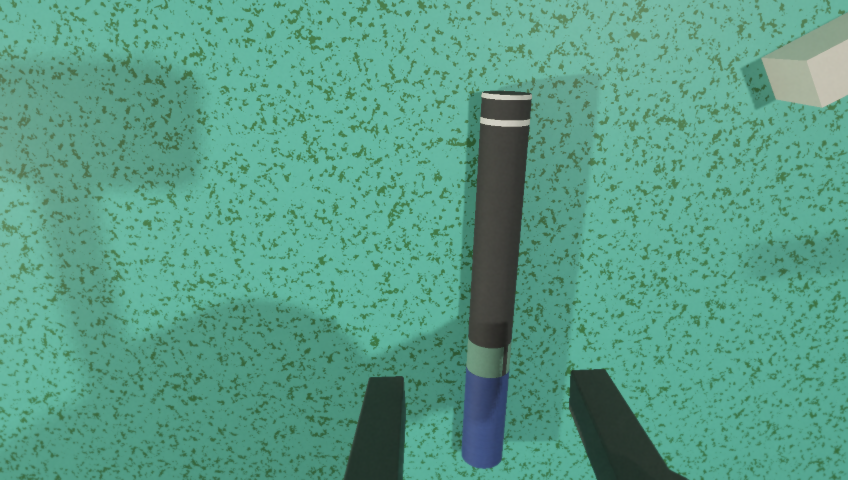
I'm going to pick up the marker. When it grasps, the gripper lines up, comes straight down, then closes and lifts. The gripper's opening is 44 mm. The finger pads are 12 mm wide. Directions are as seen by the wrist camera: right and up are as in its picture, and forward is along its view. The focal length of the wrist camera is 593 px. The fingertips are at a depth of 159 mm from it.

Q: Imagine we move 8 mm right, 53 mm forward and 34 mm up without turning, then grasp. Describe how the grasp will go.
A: It's held firmly, and lifts cleanly.

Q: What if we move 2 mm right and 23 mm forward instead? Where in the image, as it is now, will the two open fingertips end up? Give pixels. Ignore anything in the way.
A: [414, 376] and [558, 371]

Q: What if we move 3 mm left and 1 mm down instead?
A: [392, 400] and [557, 394]

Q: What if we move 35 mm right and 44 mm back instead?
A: [578, 455] and [807, 448]

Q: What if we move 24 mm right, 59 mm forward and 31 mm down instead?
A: [475, 437] and [594, 432]
